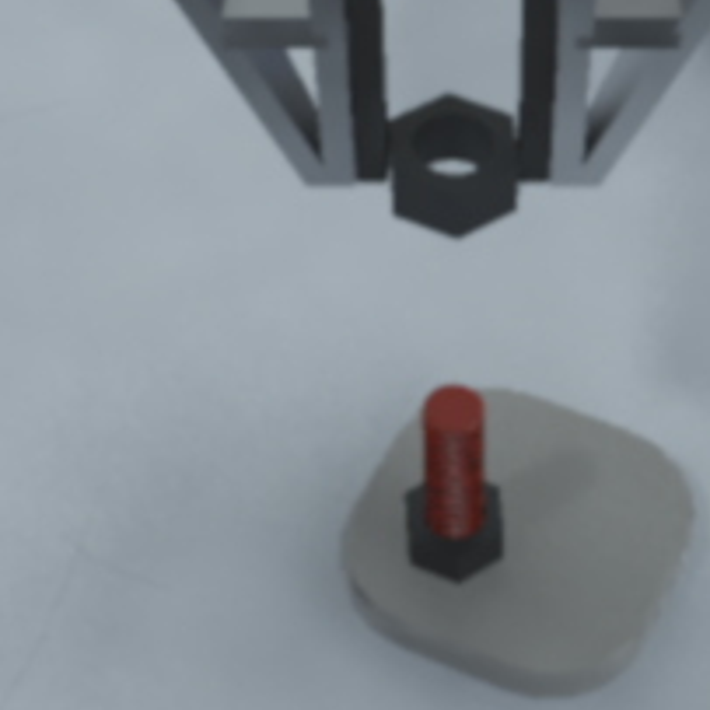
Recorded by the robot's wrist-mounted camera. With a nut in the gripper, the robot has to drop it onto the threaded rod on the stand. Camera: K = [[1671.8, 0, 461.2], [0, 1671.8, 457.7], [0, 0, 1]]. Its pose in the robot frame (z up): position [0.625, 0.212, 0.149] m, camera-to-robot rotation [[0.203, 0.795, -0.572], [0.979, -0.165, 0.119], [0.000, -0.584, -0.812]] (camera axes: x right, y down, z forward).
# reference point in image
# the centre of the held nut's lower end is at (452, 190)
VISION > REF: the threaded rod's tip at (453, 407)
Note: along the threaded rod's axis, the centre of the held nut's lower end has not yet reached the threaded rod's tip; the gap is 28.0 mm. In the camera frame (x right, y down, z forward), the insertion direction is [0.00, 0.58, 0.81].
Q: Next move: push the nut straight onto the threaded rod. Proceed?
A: Yes. It's lined up and straight, so slide it straight on.
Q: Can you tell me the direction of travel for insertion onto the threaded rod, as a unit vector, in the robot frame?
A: [0.00, 0.00, -1.00]
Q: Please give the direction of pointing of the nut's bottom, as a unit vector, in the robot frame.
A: [-0.02, -0.02, -1.00]
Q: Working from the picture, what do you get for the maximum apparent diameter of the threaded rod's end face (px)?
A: 63
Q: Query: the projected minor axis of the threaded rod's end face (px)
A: 50
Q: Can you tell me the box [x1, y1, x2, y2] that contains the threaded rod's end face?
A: [421, 382, 484, 432]
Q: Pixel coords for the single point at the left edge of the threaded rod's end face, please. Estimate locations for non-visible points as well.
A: (421, 407)
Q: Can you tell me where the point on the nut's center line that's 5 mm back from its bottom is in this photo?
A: (453, 143)
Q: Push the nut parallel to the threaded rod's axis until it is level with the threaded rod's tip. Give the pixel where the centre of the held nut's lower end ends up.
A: (453, 408)
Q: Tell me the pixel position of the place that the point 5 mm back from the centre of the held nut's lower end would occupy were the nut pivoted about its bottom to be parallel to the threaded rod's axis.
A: (452, 143)
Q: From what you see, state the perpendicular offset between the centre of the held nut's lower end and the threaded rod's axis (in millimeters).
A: 0.1
